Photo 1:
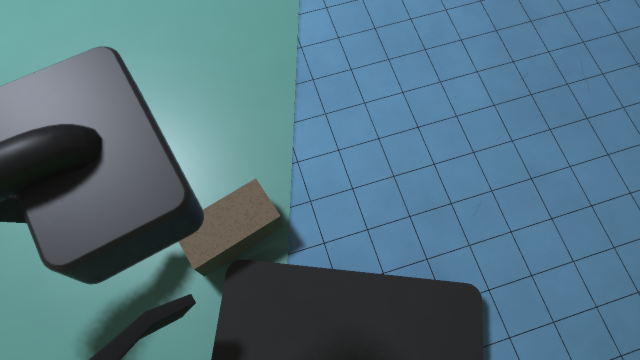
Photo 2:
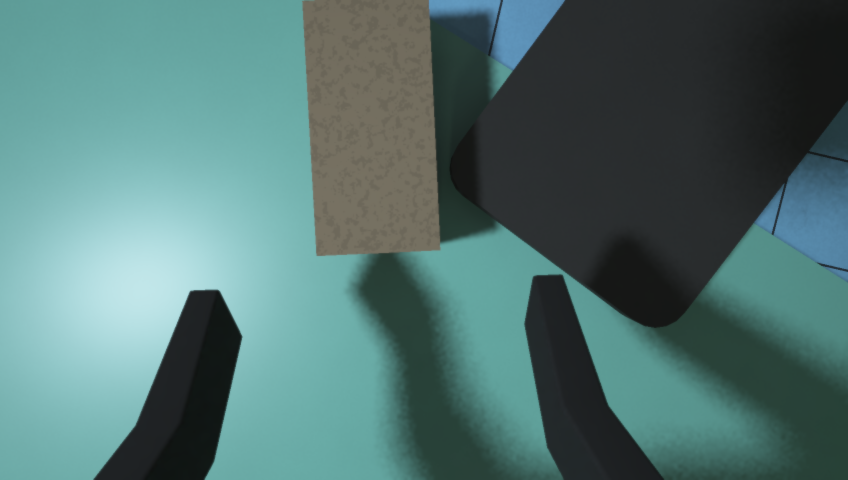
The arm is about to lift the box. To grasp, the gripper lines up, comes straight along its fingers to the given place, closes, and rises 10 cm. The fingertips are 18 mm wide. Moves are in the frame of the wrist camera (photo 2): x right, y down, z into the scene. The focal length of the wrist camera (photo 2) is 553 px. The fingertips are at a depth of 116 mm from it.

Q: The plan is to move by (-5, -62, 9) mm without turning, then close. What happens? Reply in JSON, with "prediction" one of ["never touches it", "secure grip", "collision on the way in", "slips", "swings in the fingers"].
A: {"prediction": "never touches it"}

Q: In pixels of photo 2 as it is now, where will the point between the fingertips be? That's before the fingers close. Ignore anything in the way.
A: (362, 30)

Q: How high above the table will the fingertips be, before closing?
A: 35 mm
